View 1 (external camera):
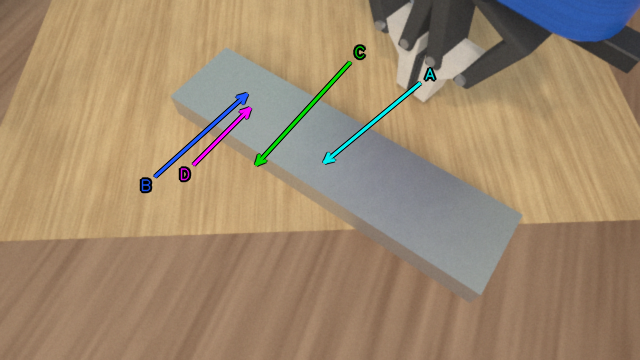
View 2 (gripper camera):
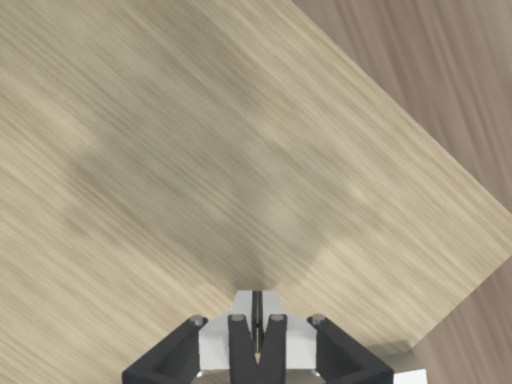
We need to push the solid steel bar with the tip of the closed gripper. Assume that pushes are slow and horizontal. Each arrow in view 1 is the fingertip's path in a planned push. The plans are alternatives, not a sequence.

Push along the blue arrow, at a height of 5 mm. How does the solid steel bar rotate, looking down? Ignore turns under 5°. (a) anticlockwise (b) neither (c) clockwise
c

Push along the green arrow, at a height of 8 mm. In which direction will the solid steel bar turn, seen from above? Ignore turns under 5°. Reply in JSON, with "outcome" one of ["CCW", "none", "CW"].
{"outcome": "CCW"}

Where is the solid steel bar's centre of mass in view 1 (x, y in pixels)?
(332, 158)
